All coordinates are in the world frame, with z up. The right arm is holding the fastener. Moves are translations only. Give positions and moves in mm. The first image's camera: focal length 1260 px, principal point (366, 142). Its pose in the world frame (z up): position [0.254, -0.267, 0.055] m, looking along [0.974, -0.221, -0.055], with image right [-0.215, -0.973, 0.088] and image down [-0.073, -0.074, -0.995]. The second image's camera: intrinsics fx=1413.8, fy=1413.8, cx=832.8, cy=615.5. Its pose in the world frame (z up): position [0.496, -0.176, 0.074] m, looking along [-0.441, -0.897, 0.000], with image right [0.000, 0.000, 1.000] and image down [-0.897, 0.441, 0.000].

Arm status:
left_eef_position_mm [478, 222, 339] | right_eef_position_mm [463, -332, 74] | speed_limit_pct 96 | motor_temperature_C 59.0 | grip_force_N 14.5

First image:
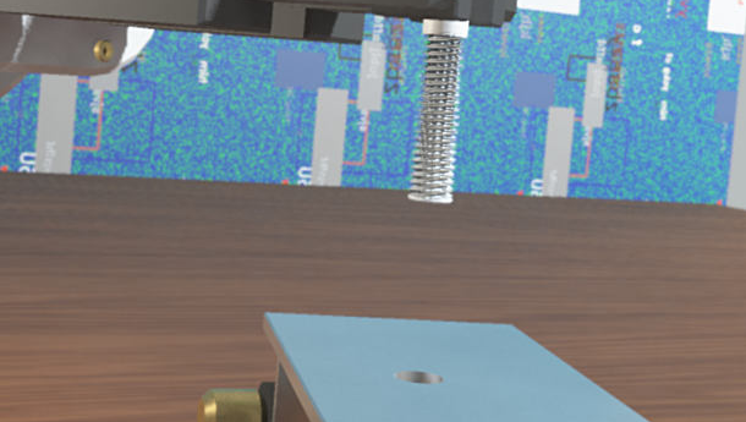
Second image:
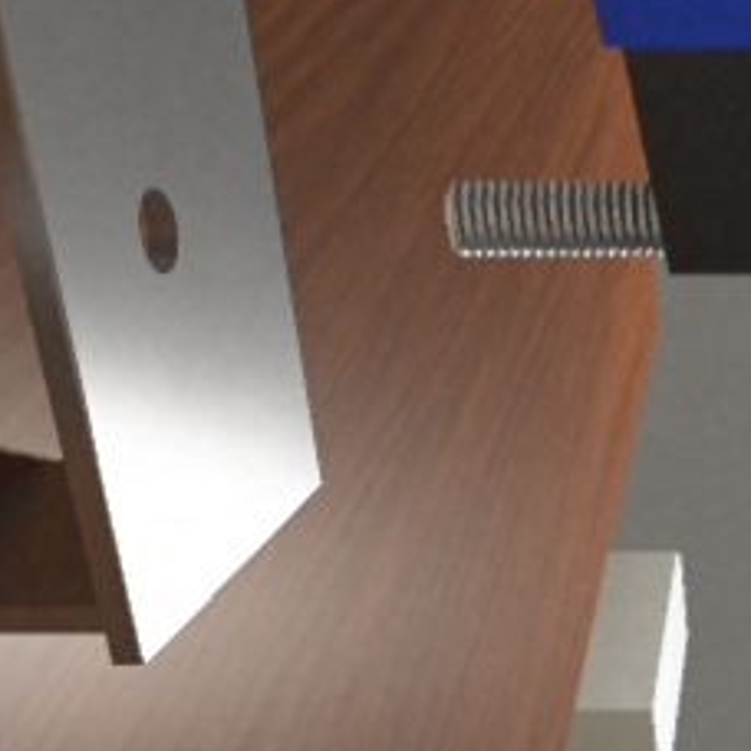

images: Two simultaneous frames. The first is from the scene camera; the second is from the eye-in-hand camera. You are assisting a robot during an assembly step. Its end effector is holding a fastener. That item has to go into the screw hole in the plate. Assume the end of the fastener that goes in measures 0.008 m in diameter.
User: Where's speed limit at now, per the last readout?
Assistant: 96%
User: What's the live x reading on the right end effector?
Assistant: 463
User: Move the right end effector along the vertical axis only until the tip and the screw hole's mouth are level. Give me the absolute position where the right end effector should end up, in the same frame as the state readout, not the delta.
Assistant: [463, -332, 42]
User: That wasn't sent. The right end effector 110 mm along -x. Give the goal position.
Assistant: [353, -332, 74]
